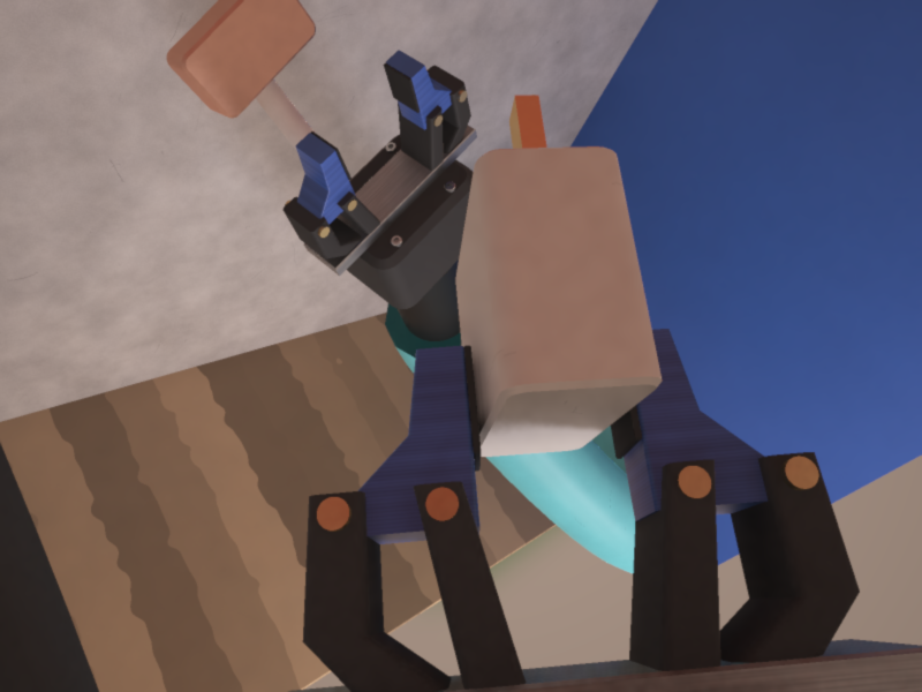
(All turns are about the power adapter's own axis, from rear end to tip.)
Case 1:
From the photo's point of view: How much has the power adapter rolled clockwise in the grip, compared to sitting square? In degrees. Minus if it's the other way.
5.3
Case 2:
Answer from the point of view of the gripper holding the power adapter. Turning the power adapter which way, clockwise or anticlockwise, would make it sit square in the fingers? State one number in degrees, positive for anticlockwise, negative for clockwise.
5.3
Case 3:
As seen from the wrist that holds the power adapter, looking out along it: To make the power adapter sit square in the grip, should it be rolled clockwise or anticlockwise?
anticlockwise
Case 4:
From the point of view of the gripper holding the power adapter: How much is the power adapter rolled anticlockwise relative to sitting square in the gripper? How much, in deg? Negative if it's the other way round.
-5.3
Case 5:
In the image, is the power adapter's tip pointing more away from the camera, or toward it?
away
